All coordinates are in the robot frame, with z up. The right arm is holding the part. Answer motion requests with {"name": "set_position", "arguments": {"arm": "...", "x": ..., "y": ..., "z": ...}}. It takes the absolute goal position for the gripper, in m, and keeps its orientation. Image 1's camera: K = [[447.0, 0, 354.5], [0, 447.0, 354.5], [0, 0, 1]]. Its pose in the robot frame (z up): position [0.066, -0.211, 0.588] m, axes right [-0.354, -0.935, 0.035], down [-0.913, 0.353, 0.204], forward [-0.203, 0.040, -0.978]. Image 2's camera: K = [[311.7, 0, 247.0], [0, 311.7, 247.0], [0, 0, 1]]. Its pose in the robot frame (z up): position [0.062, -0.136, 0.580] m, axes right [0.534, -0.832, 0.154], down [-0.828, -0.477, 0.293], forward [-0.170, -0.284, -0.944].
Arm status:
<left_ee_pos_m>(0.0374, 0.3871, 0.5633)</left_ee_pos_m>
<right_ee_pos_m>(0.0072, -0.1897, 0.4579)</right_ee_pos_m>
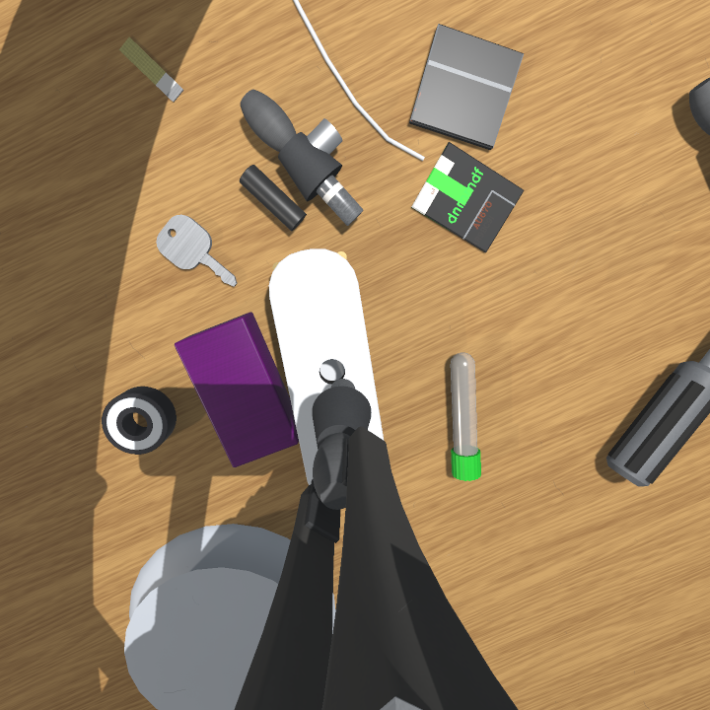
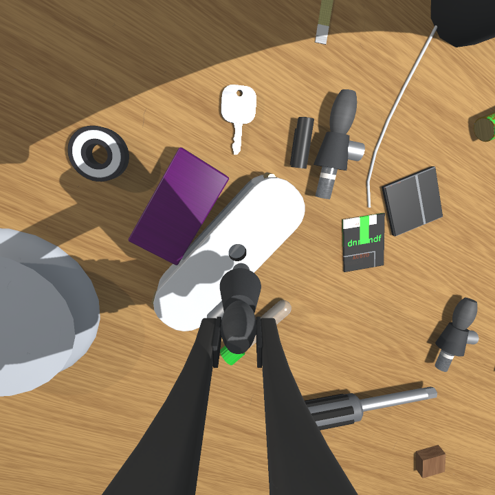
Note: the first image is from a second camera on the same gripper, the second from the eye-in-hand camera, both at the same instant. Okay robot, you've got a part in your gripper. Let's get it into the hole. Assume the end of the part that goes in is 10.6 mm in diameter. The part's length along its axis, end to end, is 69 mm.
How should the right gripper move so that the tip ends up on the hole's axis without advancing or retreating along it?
{"name": "set_position", "arguments": {"arm": "right", "x": 0.0123, "y": -0.1865, "z": 0.4579}}
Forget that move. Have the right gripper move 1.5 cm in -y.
{"name": "set_position", "arguments": {"arm": "right", "x": 0.0072, "y": -0.2047, "z": 0.4579}}
